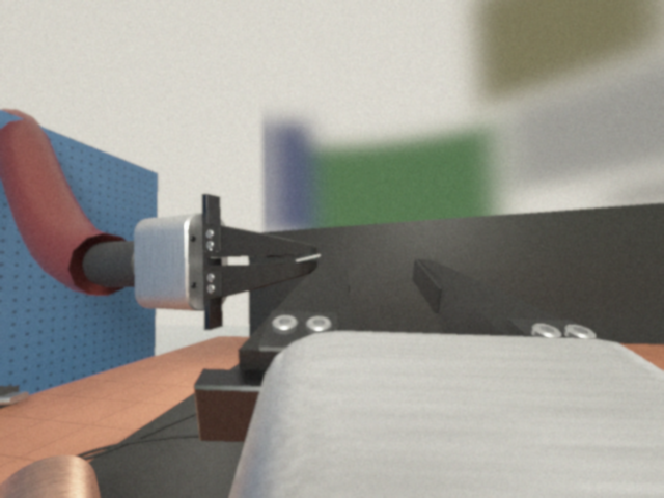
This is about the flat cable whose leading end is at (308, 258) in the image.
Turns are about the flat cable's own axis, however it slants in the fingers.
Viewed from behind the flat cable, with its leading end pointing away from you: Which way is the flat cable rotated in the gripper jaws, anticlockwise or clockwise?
clockwise
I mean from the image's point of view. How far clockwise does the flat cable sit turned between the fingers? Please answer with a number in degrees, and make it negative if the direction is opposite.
-12
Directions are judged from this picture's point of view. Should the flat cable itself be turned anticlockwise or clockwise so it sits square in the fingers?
clockwise
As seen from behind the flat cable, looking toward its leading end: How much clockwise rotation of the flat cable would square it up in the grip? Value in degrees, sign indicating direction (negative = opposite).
-12
